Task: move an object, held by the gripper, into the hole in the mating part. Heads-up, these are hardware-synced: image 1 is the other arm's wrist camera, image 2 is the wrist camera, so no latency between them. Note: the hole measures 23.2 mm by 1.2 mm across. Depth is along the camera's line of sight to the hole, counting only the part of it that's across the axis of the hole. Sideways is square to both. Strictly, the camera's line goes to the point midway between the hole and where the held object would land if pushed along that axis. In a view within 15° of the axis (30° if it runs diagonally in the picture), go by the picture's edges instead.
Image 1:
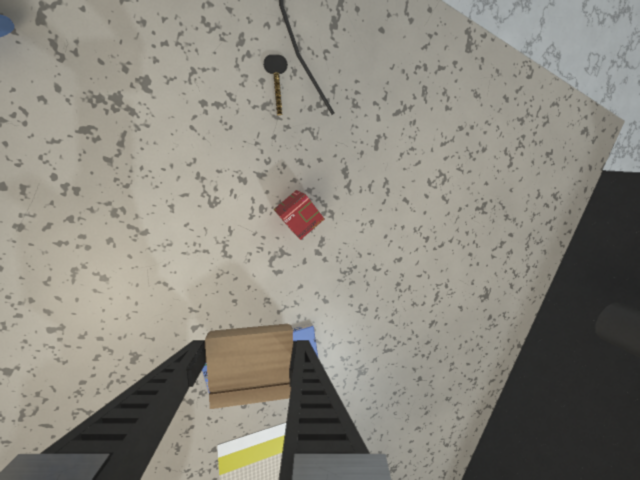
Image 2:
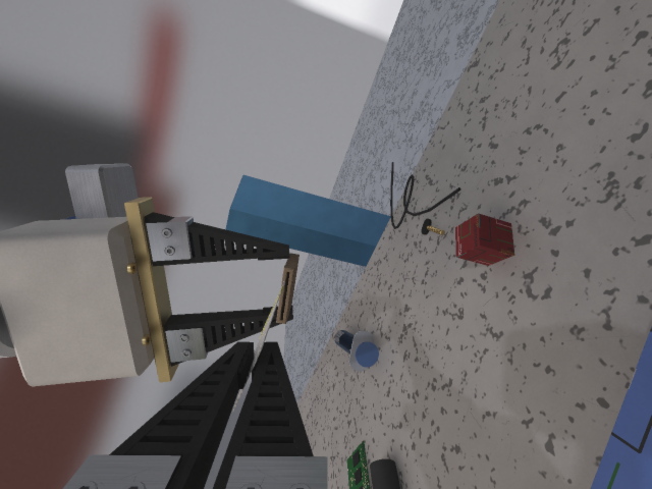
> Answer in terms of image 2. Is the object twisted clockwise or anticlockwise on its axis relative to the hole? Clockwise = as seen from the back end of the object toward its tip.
clockwise
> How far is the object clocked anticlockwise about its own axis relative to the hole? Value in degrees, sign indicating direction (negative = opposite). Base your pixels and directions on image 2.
-15
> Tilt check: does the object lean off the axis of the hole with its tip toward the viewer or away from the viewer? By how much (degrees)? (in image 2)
0°
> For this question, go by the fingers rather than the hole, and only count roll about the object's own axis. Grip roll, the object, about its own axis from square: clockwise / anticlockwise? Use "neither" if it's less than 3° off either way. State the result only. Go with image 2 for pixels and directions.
clockwise
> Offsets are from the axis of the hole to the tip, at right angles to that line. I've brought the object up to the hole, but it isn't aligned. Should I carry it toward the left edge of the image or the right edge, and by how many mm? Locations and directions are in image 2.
The right edge, 3.0 mm
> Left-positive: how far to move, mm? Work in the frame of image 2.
-3.0 mm
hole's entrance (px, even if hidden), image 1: (253, 400)
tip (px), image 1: (254, 432)
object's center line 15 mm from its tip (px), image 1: (256, 475)
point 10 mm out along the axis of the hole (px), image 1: (255, 429)
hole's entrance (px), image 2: (284, 296)
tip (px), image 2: (274, 305)
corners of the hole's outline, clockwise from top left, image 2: (287, 272), (289, 272), (282, 320), (280, 320)
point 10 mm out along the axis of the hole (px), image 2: (281, 306)
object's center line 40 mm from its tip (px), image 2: (253, 363)
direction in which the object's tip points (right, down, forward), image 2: [0.01, -0.26, 0.97]
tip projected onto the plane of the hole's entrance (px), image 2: (277, 296)
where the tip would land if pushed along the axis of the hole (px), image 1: (252, 405)
